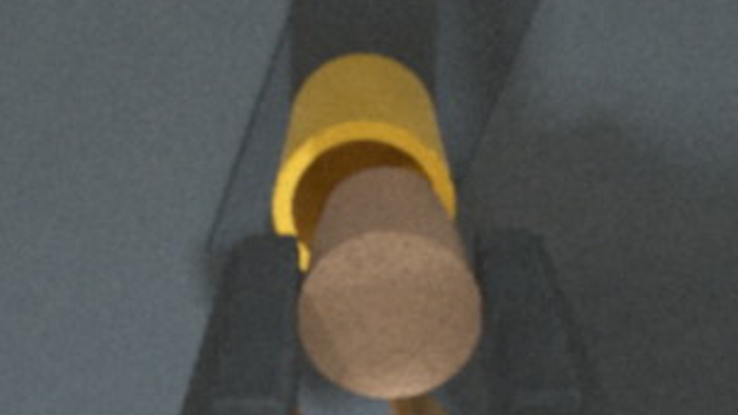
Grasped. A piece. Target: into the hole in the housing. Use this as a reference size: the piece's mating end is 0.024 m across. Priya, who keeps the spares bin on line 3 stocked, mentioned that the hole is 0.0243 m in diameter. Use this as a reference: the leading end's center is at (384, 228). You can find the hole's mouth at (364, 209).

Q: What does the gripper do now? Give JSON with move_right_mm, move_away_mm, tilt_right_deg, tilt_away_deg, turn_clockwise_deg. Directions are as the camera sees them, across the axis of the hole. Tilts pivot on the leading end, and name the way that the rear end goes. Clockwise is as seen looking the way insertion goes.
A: {"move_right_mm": -3.2, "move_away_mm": -3.4, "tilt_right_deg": 0, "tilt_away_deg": 0, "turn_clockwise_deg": 0}
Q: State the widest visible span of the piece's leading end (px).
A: 128 px
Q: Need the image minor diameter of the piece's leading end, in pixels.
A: 118 px
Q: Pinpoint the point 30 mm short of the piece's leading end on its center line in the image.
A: (389, 305)
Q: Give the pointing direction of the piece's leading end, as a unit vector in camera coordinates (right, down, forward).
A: [0.01, -0.40, 0.91]
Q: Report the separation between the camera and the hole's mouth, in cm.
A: 17.9 cm
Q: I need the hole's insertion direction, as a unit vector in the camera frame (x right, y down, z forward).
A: [0.01, -0.40, 0.91]
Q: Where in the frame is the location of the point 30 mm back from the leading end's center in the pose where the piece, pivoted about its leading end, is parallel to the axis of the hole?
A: (389, 305)
